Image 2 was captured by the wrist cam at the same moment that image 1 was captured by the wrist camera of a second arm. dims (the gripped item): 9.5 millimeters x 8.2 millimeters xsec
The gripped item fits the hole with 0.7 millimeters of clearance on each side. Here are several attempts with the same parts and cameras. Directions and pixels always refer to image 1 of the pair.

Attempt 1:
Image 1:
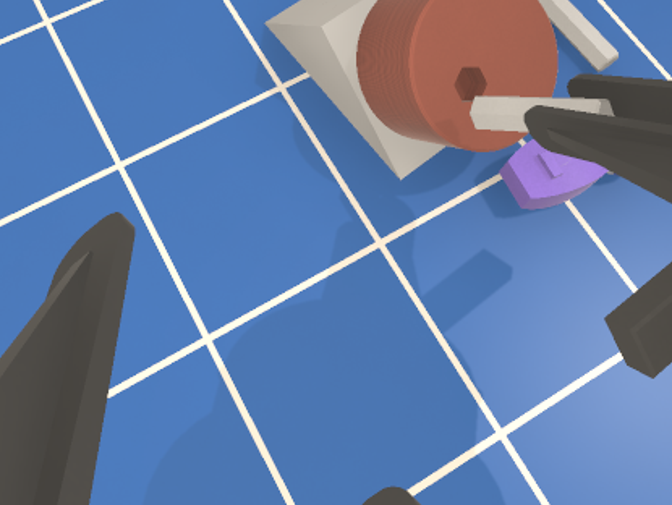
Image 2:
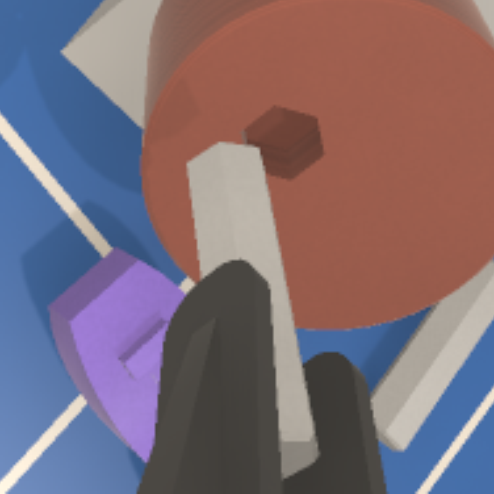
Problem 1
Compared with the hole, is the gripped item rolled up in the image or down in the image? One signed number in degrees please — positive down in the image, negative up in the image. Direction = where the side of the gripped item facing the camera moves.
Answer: 0.0

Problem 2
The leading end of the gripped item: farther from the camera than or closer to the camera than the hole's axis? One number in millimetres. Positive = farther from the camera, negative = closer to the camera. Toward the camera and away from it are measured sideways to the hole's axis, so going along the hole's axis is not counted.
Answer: -5
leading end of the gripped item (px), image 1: (478, 112)
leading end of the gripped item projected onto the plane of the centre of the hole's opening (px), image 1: (452, 108)

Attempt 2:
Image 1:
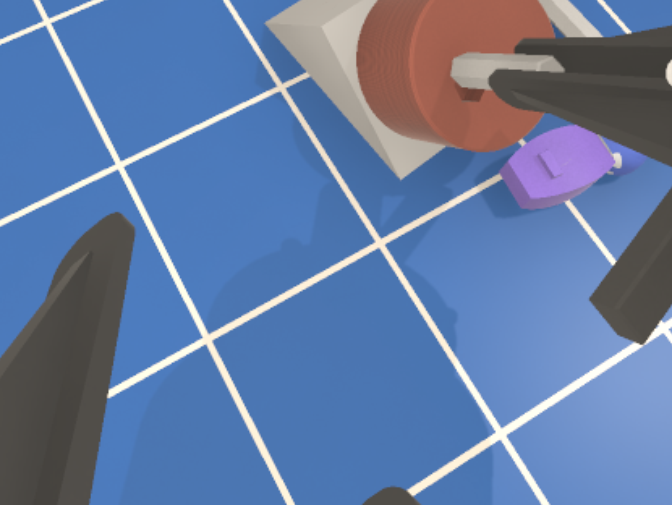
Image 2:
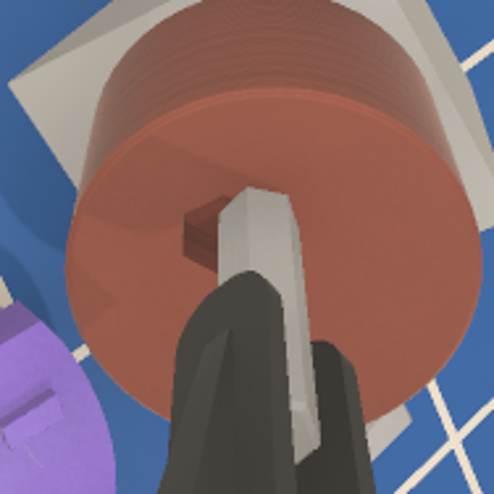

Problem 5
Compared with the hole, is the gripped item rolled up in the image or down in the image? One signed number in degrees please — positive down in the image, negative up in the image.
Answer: 18.8

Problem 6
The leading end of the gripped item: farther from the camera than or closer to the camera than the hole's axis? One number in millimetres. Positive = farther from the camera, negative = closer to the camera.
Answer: -3
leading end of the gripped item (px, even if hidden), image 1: (463, 69)
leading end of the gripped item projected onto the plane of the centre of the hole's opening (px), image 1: (462, 69)

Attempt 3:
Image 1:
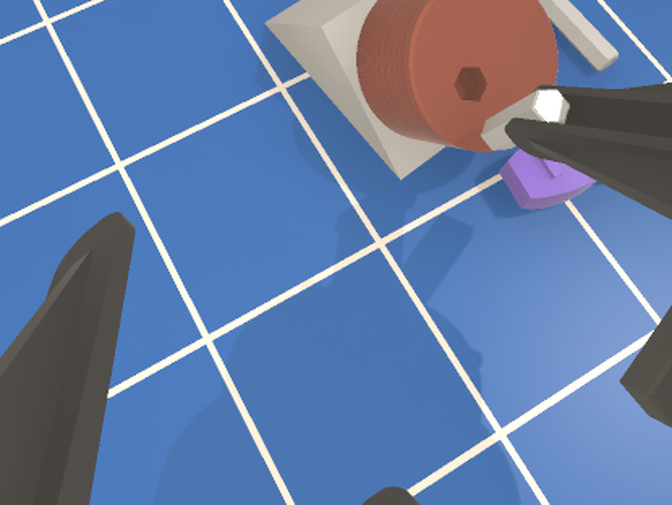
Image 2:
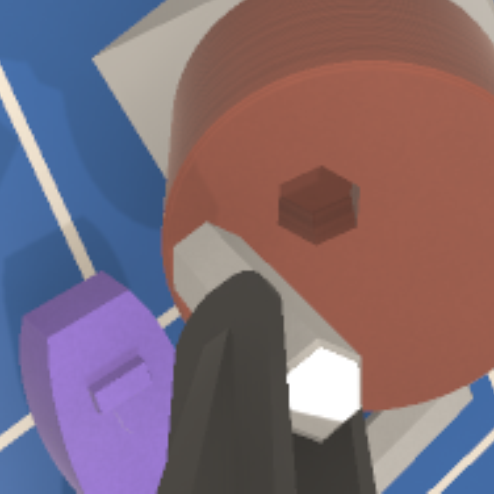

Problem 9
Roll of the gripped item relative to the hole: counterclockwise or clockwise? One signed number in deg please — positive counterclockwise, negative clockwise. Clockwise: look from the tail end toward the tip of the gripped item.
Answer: 1.3

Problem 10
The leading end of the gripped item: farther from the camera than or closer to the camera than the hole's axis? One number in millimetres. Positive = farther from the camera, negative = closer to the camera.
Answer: 6
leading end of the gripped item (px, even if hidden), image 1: (496, 134)
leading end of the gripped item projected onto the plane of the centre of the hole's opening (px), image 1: (483, 132)
